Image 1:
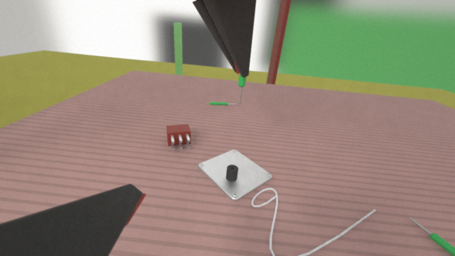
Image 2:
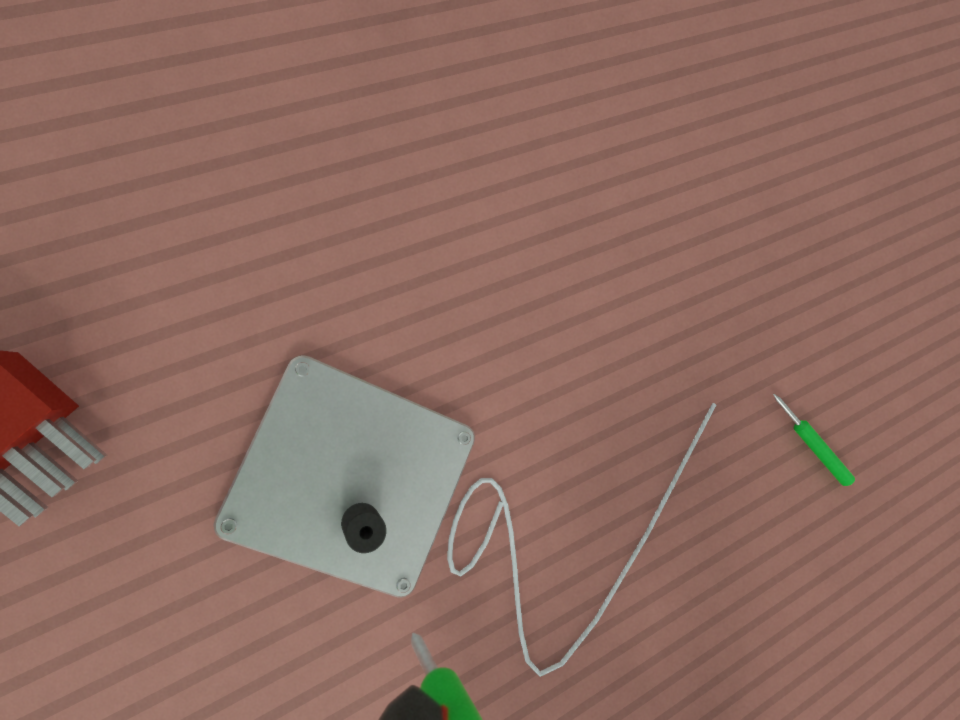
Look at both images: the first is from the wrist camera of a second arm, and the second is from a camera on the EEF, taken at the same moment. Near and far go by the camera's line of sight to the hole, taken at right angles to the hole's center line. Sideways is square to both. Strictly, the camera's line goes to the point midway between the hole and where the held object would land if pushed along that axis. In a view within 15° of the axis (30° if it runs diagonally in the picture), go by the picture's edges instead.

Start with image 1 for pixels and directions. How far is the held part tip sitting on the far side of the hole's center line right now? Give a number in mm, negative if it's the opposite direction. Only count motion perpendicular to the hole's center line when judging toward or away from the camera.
-0.3
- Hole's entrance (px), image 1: (232, 168)
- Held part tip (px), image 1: (239, 106)
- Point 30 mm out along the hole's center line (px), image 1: (234, 148)
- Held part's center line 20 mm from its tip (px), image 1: (241, 88)
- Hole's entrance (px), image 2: (366, 532)
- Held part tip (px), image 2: (413, 633)
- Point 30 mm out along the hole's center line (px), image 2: (378, 556)
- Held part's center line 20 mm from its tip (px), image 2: (434, 677)
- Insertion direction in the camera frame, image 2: [-0.31, 0.04, 0.95]
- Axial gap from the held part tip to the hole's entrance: 85.8 mm
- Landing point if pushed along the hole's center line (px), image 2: (364, 534)
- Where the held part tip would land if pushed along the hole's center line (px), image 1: (232, 168)
